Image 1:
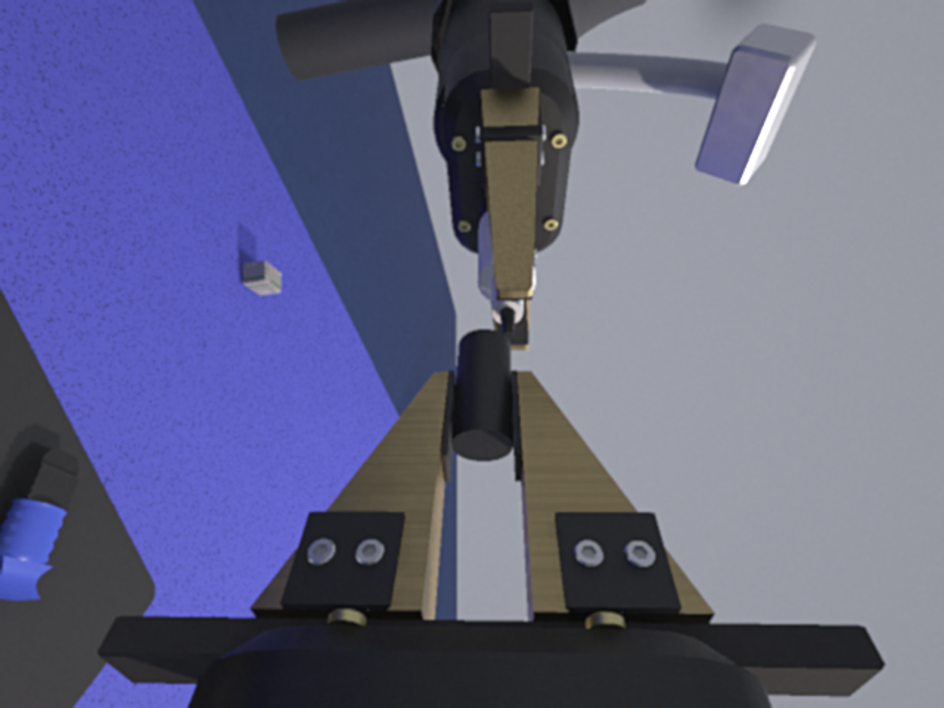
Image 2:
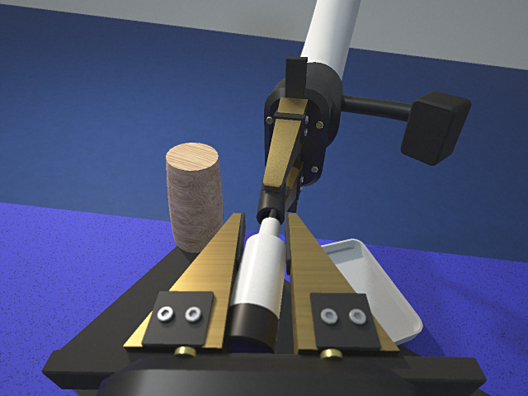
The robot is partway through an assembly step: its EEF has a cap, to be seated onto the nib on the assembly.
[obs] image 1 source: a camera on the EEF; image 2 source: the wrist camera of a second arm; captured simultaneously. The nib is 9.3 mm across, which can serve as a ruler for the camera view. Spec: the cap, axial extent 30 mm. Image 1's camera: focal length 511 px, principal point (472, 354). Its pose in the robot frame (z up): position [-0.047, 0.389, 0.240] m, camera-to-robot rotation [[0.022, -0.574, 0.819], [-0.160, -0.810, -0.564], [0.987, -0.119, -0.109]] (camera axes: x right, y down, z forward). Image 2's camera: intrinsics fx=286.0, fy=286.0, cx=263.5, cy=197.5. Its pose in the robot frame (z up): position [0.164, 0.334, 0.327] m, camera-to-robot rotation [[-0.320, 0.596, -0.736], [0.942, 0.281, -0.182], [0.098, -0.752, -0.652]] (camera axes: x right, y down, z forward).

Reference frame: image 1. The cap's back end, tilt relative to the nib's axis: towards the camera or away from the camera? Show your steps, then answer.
Leading end at (484, 346)
30 mm back along its center line: (482, 444)
If it were straight, that would be at (483, 439)
The difference has a component of 5.5 px away from the camera
At about 2.62 px/mm, that's 5.5 / 2.62 = 2.1 mm
Its back end leans asin(2.1 / 30) = 4° that way, so its leading end points towards the camera
Answer: Away

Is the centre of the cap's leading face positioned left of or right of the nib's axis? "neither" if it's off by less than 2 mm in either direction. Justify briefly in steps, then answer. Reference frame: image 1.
Leading end at (484, 346), nib at (508, 335)
Gap along the axis ≈ 1.9 mm
Pushed straight on, it lands at (484, 341)
Its miss has a component of 23.9 px left
Scale that way ≈ 3.76 px/mm
Offset = 23.9 / 3.76 = 6.4 mm
Answer: Left

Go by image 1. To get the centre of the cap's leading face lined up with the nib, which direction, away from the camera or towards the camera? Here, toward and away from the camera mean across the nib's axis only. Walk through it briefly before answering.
Image 1: leading end at (484, 346), nib at (508, 335)
Image 2: leading end at (270, 218), nib at (273, 211)
Let g be the gap along the axis, d the offset away from image 1's camera, and s the offset to the right in image 1
s ≈ -6.4 mm
In image 1 it looks 2.5 mm out along the axis: 0.68 g + 0.73 d + 0.03 s = 2.5
In image 2 it looks -1.0 mm across the axis (right is positive): -0.99 d - 0.14 s = -1.0
Solving: g = 1.9 mm, d = 1.9 mm
Answer: Towards
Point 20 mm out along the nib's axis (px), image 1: (510, 393)
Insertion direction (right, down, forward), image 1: [0.02, -0.70, 0.71]
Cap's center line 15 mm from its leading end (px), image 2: (272, 199)
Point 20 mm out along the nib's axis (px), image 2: (278, 186)
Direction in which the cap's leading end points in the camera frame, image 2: [-0.09, 0.61, -0.79]
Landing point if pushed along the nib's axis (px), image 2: (269, 220)
